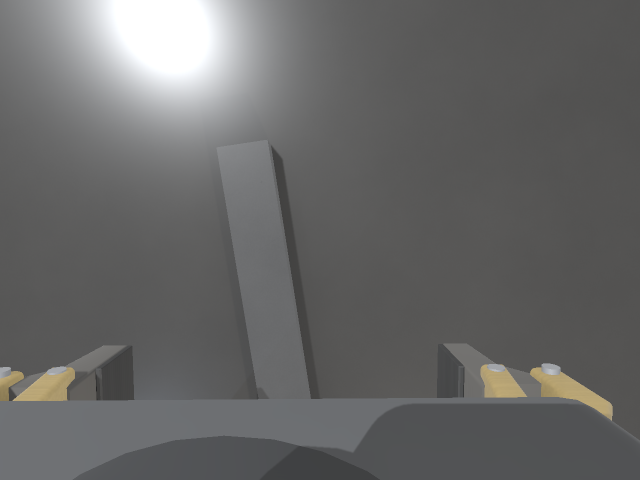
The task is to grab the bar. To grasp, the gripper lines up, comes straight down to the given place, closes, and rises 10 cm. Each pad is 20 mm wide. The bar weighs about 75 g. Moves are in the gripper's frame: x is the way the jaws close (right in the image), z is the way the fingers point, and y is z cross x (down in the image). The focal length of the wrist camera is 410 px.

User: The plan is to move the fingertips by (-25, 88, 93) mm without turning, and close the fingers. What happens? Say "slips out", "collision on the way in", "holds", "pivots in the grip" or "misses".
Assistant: holds

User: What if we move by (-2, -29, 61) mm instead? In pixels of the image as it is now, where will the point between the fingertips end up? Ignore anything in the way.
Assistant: (289, 266)

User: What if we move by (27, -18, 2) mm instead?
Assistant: (364, 319)

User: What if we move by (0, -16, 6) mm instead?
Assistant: (287, 323)
